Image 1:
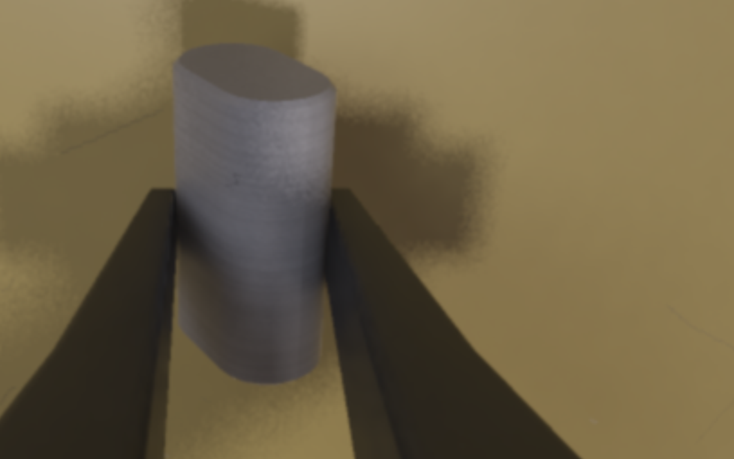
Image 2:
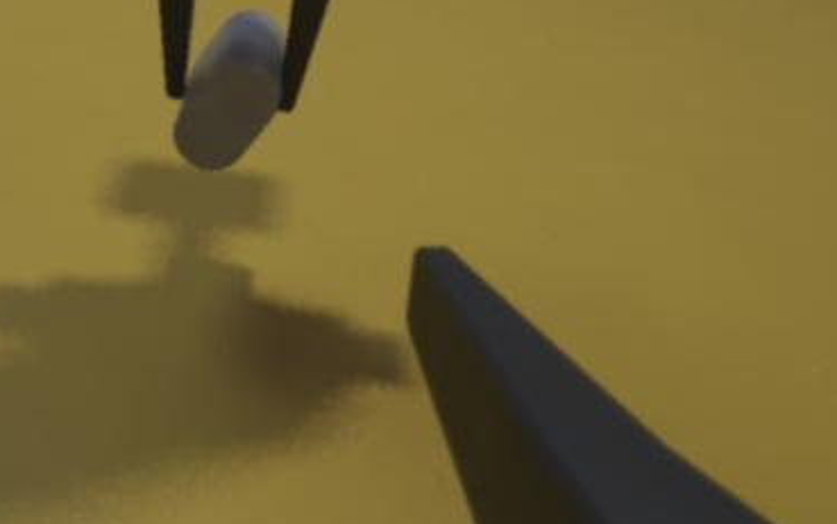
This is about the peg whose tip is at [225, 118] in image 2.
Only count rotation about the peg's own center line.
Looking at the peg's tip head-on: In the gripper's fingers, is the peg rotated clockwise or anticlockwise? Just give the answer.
Clockwise
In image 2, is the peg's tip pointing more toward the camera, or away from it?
Toward
